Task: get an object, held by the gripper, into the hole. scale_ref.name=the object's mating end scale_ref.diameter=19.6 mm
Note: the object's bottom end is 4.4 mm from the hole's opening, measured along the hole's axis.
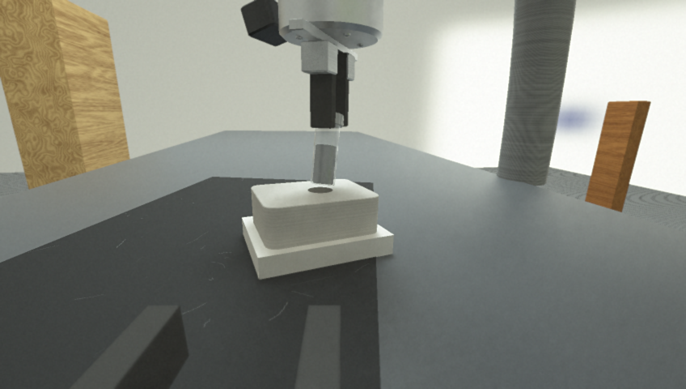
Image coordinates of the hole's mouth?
x=320, y=189
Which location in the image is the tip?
x=322, y=184
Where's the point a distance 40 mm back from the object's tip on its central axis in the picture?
x=327, y=134
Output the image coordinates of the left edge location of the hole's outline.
x=307, y=189
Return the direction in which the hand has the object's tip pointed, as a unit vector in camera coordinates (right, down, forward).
[-0.09, 1.00, 0.01]
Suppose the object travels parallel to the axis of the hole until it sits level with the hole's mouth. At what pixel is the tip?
x=322, y=190
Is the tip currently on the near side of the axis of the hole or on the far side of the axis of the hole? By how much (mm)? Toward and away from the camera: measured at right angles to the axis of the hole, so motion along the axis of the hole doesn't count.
Hard to tell from this view: somewhere between 12.0 mm to the near side and 2.0 mm to the far side. A closer look or another angle would help.
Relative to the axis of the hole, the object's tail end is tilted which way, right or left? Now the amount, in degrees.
right, 5 degrees
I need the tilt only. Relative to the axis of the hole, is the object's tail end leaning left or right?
right
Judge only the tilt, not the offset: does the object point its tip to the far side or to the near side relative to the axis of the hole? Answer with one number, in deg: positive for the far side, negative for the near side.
-14
